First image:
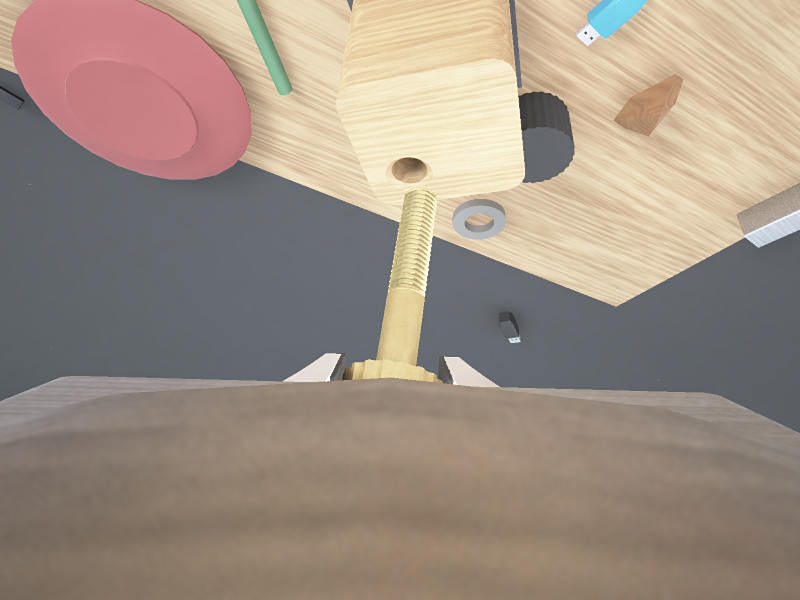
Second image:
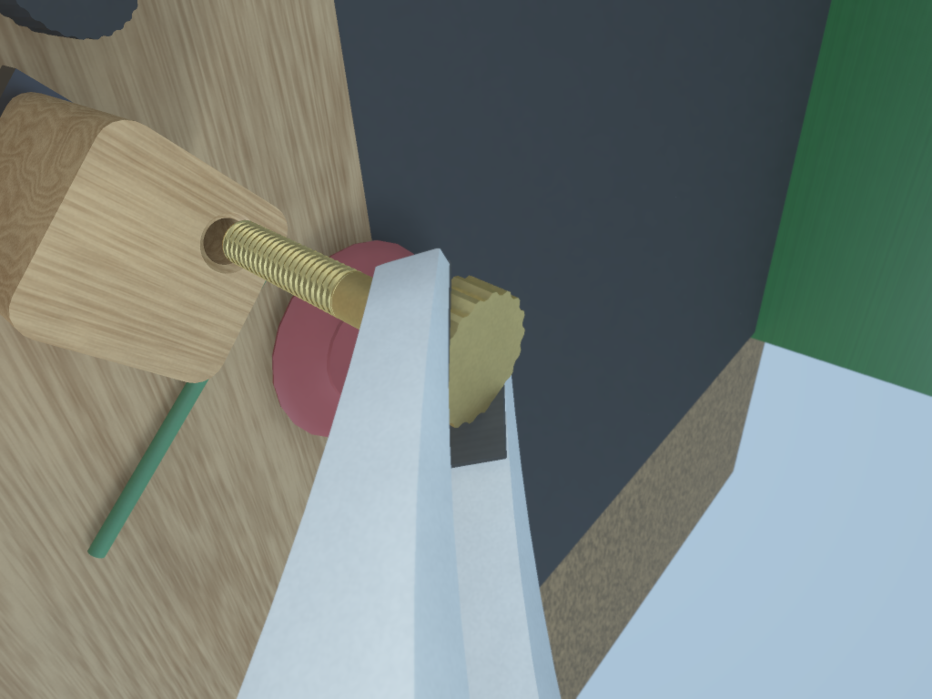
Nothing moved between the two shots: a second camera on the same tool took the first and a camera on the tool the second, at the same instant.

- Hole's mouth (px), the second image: x=230, y=243
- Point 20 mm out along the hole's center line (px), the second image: x=272, y=262
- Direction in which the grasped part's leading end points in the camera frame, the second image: [-0.78, -0.38, 0.50]
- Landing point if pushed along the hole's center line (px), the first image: x=421, y=175
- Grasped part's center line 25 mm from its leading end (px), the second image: x=304, y=272
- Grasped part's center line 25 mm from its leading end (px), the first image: x=412, y=255
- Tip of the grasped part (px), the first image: x=420, y=198
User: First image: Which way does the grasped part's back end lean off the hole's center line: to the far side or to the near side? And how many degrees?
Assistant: 0.2° to the near side
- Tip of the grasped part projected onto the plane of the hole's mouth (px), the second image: x=219, y=232
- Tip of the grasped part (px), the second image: x=241, y=241
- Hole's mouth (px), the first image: x=409, y=174
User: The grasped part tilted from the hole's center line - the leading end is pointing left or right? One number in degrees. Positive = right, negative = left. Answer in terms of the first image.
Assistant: +4.6
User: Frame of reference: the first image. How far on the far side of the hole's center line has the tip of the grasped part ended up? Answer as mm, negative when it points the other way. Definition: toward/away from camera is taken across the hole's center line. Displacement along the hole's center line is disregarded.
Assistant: 0
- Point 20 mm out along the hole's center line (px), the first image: x=406, y=217
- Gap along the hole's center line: 11 mm
